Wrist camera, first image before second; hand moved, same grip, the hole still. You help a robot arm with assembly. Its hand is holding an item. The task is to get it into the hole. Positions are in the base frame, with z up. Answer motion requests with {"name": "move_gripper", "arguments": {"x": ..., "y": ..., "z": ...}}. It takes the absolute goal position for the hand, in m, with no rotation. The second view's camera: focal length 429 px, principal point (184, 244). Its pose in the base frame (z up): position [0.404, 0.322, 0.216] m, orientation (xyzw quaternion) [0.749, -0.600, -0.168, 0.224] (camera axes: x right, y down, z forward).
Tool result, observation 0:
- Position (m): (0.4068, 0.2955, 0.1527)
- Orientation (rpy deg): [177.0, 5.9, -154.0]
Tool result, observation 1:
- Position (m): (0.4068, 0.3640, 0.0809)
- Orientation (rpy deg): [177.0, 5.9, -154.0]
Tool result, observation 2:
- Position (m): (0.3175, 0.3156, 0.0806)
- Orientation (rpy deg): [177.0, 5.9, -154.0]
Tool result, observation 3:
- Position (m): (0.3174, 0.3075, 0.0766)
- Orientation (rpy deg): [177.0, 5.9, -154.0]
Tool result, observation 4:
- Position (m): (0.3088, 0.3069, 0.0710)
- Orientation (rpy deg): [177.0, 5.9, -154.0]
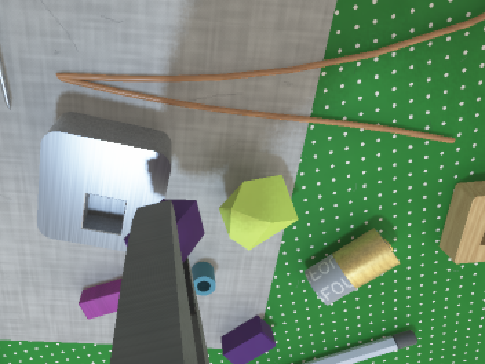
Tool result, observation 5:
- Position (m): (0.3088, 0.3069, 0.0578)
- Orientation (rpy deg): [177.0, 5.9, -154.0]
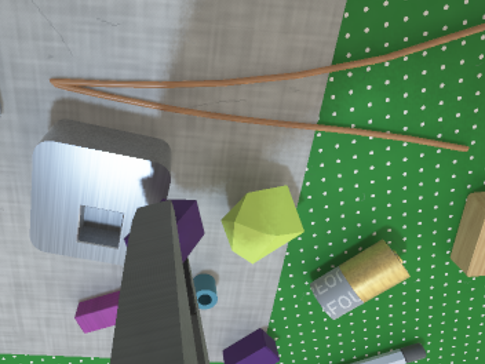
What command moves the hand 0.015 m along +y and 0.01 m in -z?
{"name": "move_gripper", "arguments": {"x": 0.3088, "y": 0.3219, "z": 0.0478}}
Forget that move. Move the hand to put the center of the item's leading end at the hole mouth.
{"name": "move_gripper", "arguments": {"x": 0.2873, "y": 0.3447, "z": 0.0472}}
